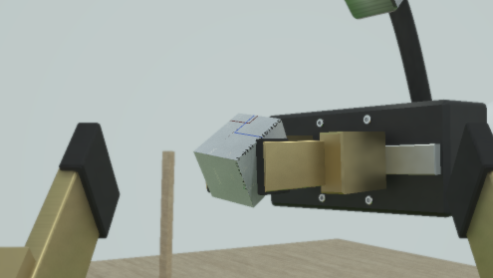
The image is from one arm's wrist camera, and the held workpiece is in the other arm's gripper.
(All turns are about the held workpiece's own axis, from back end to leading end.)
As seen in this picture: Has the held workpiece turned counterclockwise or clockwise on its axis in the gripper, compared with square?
Clockwise
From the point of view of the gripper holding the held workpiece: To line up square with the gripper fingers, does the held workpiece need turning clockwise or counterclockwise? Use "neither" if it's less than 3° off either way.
Clockwise
